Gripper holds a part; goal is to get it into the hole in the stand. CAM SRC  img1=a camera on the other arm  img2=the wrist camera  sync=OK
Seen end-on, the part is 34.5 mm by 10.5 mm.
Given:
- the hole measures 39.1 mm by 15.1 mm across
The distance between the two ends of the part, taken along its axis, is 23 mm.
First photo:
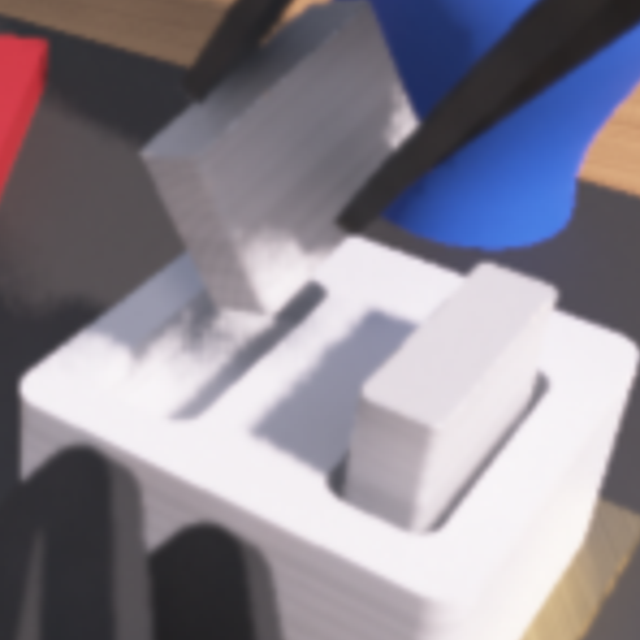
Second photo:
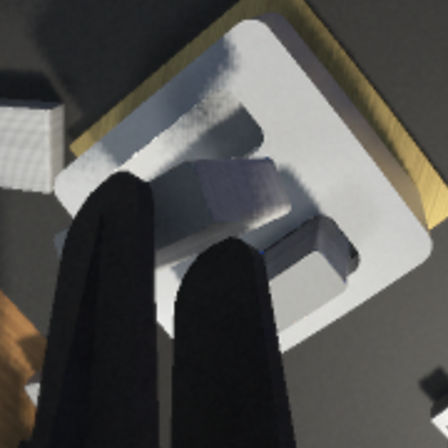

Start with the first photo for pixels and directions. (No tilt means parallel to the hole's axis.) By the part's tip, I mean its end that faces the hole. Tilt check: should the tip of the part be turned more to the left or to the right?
left
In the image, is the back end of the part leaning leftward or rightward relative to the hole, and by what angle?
Leftward, 26.7°
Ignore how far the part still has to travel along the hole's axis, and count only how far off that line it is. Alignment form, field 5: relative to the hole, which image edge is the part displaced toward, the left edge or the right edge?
Right edge
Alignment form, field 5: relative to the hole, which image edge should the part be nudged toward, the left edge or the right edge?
Left edge
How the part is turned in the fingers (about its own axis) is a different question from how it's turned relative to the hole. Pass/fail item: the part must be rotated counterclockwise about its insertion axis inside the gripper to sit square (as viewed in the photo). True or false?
True
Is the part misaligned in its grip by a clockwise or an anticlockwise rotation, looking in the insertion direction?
Clockwise
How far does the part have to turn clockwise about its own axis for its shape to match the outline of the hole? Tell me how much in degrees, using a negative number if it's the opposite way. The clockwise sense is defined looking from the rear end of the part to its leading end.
-9.4
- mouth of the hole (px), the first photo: (219, 333)
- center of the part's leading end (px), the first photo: (324, 229)
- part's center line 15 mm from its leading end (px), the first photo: (281, 129)
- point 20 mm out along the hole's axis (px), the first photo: (231, 206)
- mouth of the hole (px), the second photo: (176, 167)
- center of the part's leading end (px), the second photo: (209, 218)
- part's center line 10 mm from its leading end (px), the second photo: (175, 223)
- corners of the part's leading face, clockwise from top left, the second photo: (137, 225), (272, 154), (293, 210), (154, 274)
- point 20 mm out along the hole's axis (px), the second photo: (148, 194)
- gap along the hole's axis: 18 mm
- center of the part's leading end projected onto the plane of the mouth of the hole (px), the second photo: (227, 191)
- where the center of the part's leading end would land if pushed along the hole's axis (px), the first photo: (308, 343)
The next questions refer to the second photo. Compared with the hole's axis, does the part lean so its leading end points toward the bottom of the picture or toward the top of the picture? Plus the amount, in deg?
9.9° down
